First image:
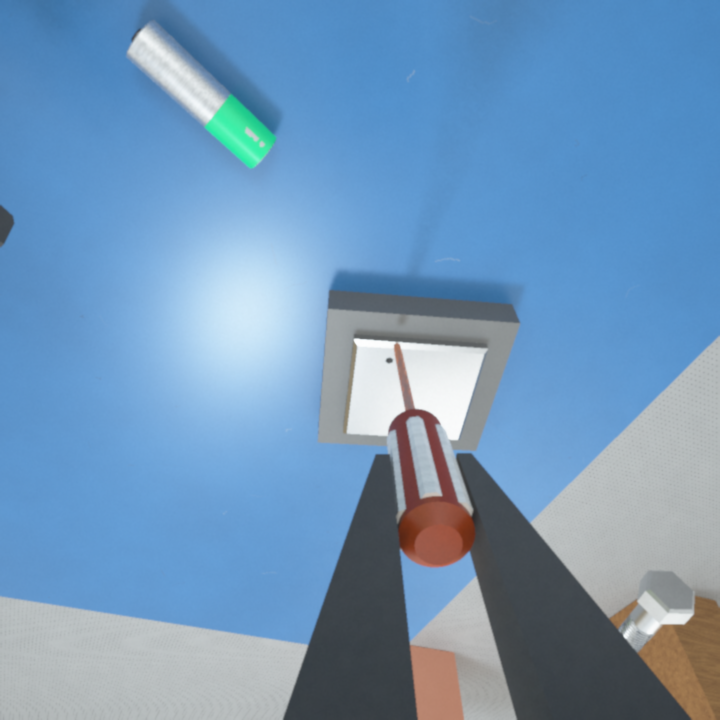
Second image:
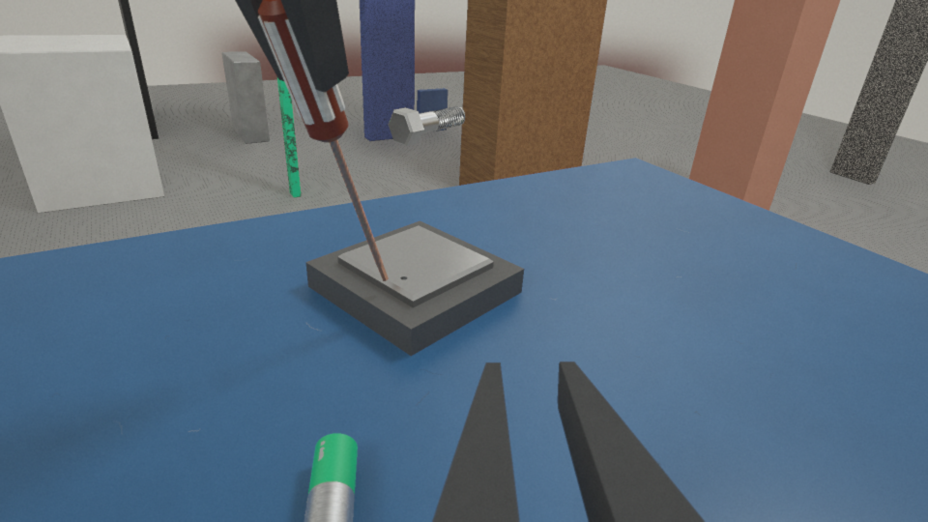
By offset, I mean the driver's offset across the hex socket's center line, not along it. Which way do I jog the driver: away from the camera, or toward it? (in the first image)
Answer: away

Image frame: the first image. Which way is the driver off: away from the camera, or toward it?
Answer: toward

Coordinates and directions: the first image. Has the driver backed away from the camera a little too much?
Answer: No

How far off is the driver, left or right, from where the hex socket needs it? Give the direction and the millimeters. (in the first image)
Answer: 3.8 mm right

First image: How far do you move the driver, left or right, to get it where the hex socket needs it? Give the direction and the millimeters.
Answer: 3.8 mm left

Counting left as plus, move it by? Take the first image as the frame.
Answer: 3.8 mm

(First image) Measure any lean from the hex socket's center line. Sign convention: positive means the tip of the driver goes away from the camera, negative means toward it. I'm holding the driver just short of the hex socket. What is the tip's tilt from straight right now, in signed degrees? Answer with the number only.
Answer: 20.6

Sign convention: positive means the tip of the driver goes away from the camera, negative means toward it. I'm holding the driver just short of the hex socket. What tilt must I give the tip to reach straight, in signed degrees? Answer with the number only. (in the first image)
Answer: -20.6

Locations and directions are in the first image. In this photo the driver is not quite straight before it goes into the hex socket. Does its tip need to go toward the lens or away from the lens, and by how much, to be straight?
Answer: Toward the lens, 20.6°
